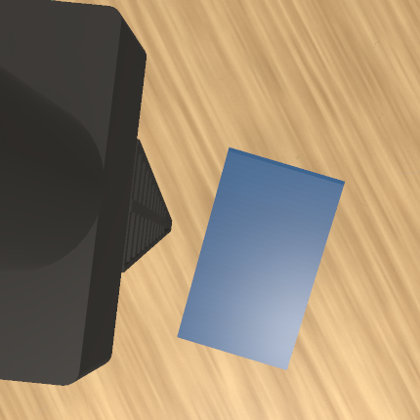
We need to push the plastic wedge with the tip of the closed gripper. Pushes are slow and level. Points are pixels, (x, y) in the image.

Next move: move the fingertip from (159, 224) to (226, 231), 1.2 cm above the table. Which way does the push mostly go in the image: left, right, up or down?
right

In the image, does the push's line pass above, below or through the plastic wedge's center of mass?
Through it

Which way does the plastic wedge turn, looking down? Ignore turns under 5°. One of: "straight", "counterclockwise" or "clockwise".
straight
